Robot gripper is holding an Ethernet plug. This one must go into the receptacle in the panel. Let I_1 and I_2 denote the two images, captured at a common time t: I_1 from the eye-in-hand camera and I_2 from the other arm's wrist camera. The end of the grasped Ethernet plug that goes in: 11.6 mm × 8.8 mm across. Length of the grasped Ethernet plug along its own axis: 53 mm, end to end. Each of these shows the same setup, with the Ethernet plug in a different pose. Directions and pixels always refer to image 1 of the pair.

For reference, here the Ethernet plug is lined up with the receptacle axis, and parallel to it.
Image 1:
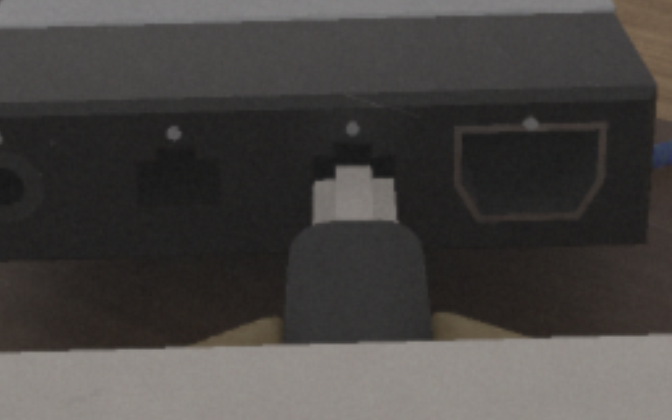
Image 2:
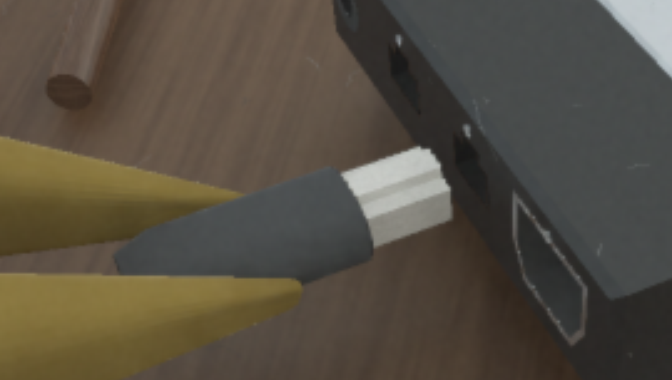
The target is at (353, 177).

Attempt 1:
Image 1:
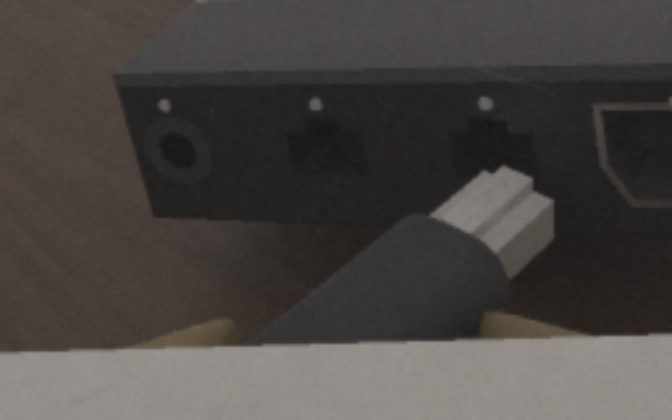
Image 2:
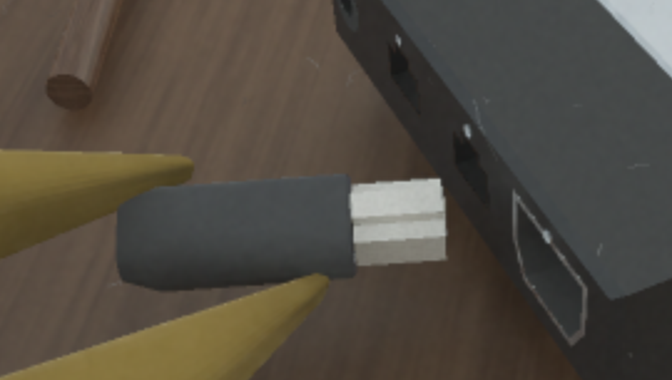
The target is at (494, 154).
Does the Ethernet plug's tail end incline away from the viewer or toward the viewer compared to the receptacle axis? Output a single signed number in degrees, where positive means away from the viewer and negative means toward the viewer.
10

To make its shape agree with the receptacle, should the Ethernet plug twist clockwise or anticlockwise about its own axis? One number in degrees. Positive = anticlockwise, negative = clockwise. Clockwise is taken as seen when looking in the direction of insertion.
9

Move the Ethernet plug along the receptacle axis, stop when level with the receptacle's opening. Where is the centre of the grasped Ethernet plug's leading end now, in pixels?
(529, 176)

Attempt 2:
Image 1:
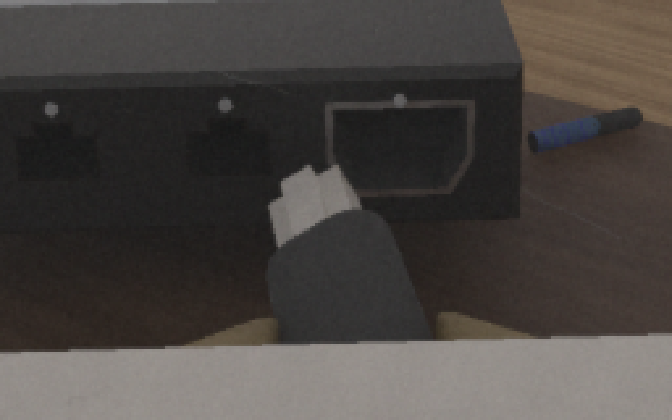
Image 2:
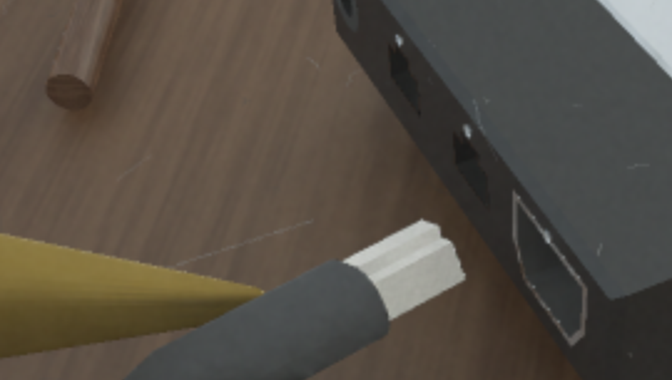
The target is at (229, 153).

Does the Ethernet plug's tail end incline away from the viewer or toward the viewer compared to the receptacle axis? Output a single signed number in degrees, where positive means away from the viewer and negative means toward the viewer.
-1

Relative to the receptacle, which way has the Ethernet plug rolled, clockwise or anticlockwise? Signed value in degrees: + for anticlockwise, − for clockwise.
27

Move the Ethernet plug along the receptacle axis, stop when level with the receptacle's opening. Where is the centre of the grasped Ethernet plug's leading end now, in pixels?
(314, 161)

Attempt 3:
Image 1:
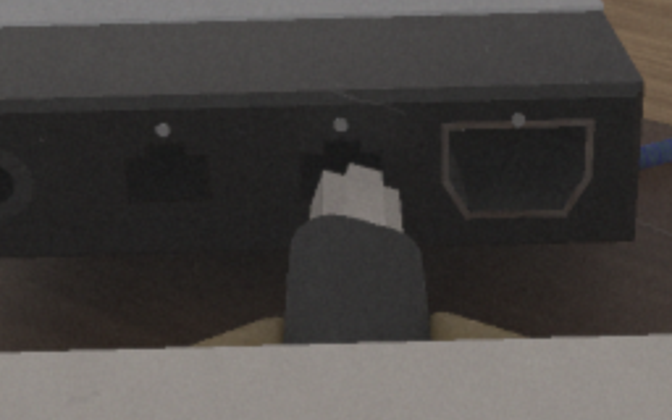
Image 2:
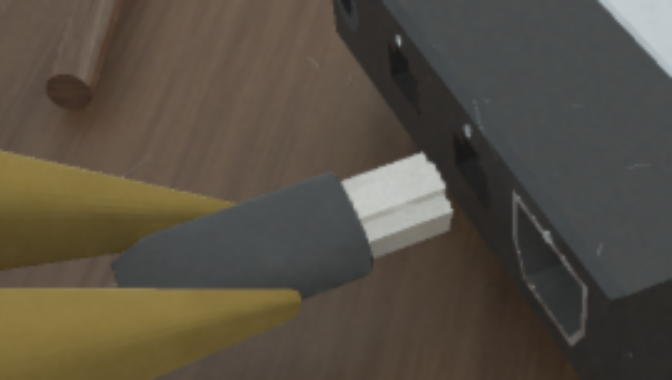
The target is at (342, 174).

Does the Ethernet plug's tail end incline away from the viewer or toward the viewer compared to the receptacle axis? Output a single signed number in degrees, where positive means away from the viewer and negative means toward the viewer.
1

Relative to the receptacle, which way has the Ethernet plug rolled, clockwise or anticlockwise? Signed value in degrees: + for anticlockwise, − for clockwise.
-19

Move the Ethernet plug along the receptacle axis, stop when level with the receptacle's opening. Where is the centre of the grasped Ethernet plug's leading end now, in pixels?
(353, 175)

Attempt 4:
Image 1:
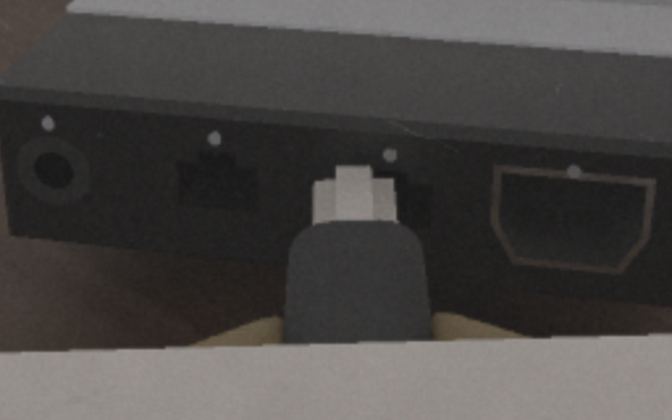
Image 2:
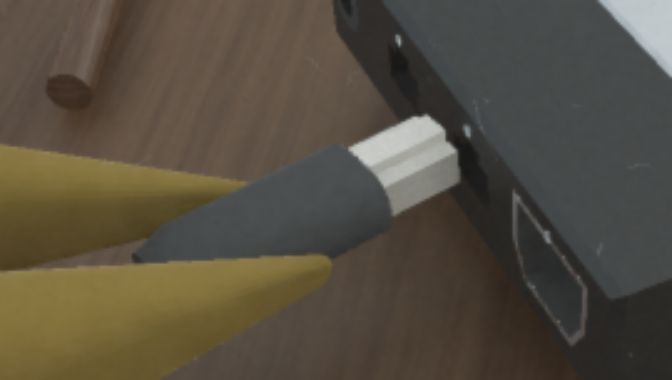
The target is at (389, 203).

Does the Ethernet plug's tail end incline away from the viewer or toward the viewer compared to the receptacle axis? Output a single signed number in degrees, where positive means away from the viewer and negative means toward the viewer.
-4

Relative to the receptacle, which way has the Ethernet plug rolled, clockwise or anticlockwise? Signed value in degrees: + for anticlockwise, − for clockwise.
2

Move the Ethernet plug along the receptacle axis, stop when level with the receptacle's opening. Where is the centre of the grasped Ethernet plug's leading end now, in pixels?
(358, 186)
